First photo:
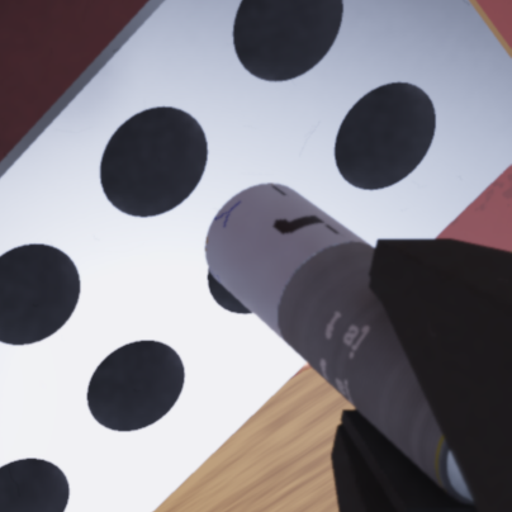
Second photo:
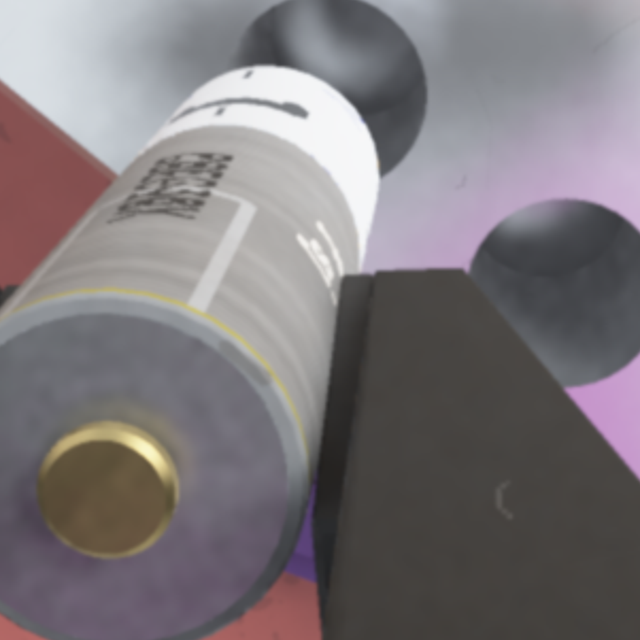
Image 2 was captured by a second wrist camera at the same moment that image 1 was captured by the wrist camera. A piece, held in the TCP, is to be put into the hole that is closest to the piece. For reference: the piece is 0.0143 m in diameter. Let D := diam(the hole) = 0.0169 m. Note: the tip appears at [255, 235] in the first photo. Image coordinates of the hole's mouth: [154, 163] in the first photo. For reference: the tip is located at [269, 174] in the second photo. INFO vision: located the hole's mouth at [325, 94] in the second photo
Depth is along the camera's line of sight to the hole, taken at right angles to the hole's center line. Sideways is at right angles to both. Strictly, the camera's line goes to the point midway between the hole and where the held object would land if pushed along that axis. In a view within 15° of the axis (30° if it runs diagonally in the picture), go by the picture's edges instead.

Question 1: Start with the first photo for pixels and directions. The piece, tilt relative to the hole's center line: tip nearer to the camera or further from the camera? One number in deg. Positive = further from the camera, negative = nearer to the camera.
0
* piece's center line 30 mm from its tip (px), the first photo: [389, 345]
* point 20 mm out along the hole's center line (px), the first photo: [215, 214]
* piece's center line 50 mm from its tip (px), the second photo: [111, 482]
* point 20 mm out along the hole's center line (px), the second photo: [302, 144]
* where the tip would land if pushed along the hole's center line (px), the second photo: [311, 92]
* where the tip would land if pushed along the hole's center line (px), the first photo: [156, 155]
